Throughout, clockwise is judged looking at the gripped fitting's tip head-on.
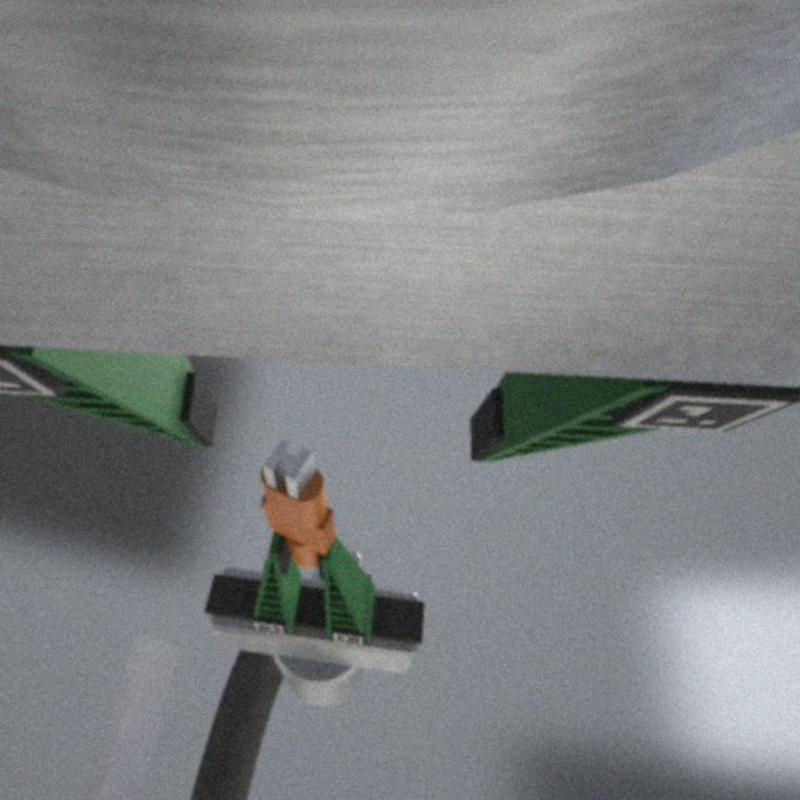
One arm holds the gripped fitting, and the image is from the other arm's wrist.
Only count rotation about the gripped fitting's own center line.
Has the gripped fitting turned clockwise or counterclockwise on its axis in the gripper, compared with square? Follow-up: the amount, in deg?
clockwise, 19°
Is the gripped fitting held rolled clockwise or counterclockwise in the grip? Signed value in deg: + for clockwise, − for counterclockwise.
19
